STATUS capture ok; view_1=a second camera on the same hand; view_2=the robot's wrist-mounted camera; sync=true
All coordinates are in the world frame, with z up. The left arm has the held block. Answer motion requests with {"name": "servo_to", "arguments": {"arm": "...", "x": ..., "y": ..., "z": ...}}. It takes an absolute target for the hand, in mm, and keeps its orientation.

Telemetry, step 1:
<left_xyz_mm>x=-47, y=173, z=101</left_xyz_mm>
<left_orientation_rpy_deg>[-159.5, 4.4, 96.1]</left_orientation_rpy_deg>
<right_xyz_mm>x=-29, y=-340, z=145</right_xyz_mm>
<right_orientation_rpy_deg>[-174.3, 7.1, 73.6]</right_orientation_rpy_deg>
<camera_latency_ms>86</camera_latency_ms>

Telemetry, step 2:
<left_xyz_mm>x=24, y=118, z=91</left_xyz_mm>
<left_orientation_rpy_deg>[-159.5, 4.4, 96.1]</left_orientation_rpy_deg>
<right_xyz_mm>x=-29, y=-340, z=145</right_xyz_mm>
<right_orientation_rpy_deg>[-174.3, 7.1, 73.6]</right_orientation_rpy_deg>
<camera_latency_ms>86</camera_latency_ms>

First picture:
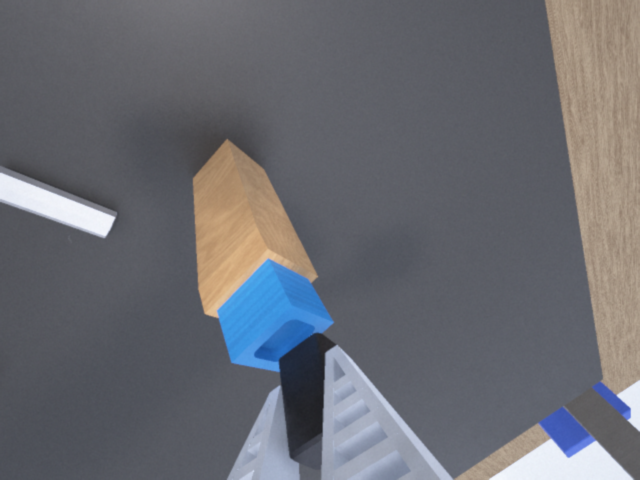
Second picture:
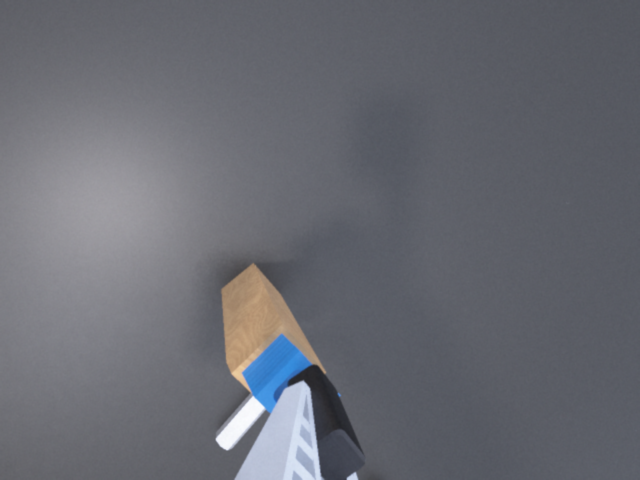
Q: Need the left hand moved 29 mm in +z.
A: {"name": "servo_to", "arguments": {"arm": "left", "x": 24, "y": 118, "z": 120}}
